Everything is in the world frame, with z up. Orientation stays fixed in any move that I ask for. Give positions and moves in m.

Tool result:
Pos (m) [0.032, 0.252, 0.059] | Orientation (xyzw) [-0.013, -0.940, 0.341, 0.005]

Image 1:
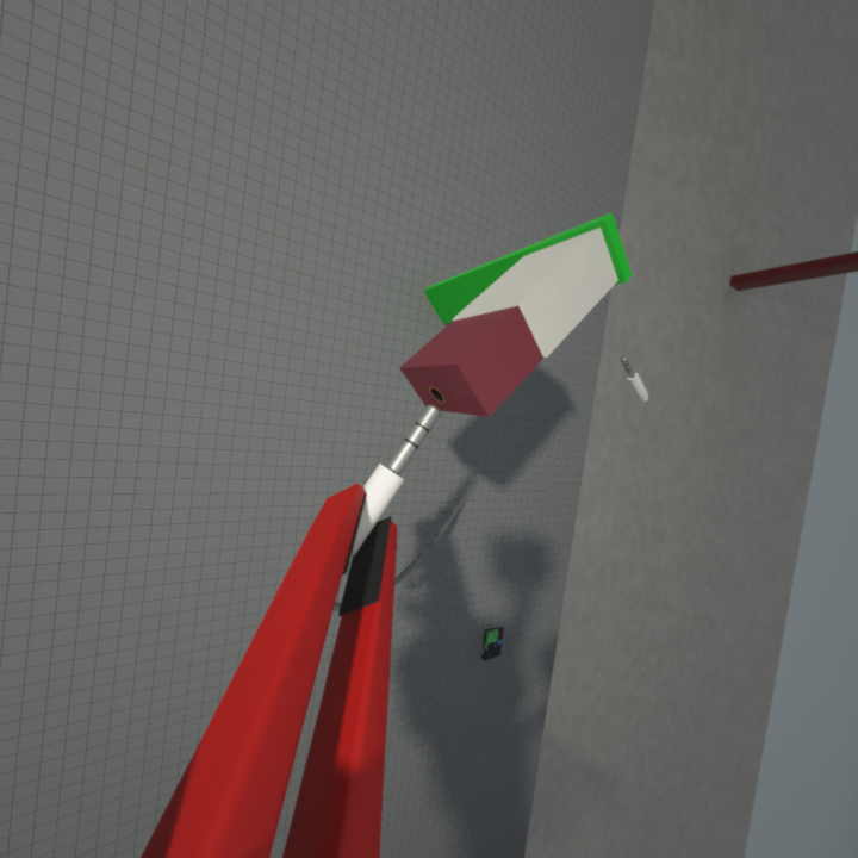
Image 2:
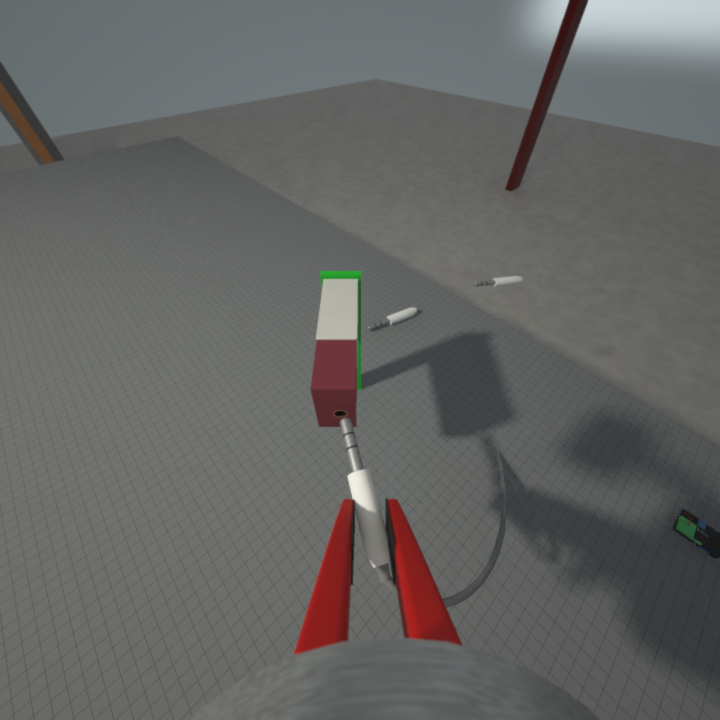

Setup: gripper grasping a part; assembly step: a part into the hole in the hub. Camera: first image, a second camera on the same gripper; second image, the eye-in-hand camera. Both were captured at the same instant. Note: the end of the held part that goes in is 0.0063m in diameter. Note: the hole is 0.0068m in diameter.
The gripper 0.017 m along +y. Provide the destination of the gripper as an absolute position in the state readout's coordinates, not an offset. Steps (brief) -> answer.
Now at [0.032, 0.252, 0.059]
Move by [0.000, 0.017, 0.000]
x: 0.032 + 0.000 = 0.032
y: 0.252 + 0.017 = 0.269
z: 0.059 + 0.000 = 0.059
Final answer: [0.032, 0.269, 0.059]
